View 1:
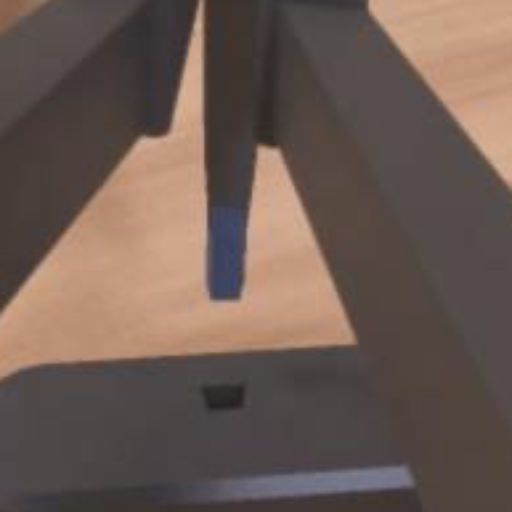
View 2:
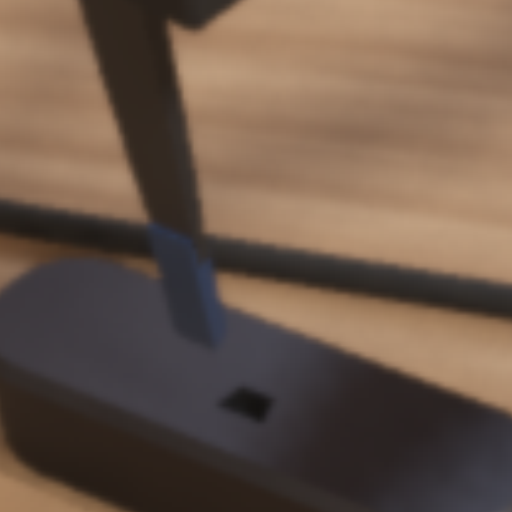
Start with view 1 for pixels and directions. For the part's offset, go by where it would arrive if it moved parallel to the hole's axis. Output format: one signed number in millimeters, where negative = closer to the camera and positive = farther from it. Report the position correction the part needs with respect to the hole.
-3.2
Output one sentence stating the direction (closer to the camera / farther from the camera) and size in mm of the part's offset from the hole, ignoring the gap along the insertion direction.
The part is 3.2 mm farther from the camera.
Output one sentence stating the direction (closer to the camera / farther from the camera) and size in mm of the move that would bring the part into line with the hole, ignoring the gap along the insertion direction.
Move it 3.2 mm closer to the camera.
